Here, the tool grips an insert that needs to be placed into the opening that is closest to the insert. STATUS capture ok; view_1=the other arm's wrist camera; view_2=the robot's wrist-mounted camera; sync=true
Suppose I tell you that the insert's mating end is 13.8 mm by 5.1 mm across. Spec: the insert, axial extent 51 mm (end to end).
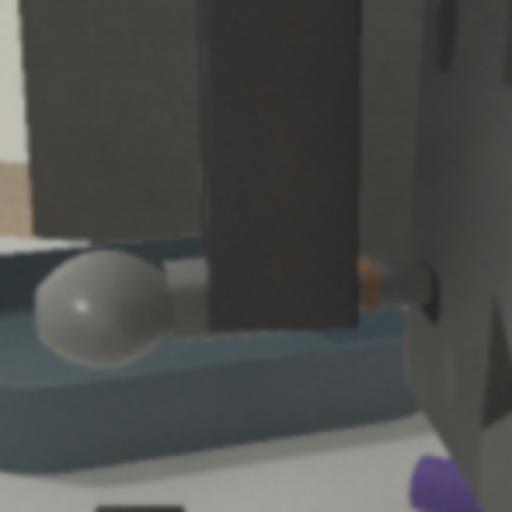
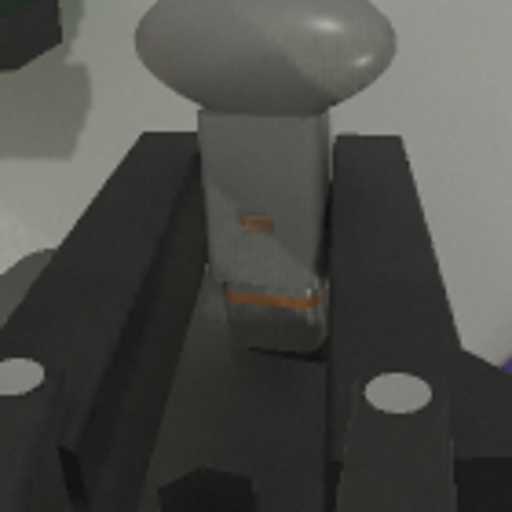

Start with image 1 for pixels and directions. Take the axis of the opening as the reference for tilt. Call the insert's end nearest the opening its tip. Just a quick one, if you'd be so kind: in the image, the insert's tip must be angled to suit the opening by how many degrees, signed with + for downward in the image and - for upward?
+4°

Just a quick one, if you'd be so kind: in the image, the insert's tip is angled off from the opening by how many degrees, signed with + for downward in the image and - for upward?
-4°

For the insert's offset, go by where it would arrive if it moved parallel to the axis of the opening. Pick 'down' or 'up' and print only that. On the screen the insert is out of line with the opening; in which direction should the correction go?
down

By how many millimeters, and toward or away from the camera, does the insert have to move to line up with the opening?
2.9 mm away from the camera.

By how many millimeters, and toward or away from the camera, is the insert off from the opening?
2.9 mm toward the camera.

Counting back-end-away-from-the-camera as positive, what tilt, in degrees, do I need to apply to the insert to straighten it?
2 degrees

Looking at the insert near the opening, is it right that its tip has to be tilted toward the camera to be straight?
Yes
